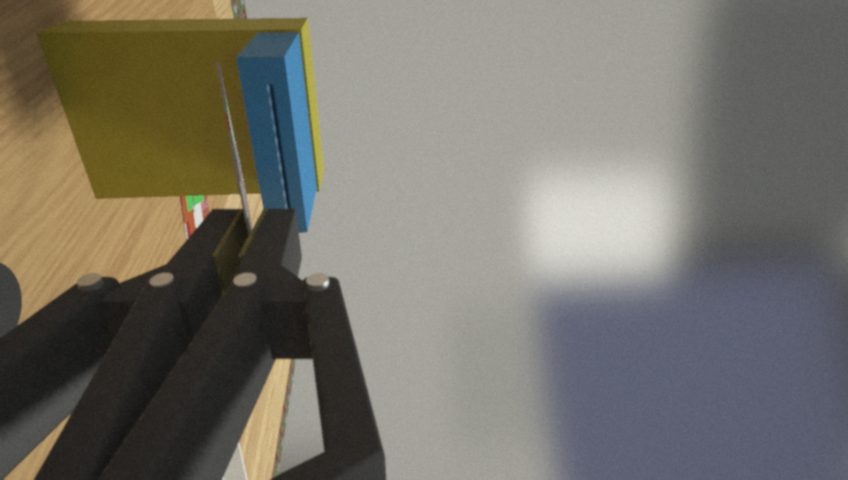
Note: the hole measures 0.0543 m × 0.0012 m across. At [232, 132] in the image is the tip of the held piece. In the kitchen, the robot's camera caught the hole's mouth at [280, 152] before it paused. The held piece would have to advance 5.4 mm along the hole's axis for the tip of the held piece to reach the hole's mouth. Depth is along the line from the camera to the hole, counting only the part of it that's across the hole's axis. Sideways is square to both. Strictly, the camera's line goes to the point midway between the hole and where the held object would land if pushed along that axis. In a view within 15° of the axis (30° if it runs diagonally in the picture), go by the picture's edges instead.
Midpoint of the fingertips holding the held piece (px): [258, 234]
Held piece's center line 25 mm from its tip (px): [237, 163]
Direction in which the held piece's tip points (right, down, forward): [-0.34, -0.57, 0.75]
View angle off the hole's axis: 25°
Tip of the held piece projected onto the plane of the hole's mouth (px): [235, 127]
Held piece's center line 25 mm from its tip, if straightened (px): [215, 159]
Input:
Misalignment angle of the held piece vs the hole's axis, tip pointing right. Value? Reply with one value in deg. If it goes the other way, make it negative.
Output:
-16
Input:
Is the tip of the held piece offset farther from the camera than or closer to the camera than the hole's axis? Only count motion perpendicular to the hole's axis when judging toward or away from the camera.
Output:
Closer
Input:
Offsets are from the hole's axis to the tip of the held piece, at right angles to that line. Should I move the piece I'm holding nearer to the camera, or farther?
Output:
I should move it farther.
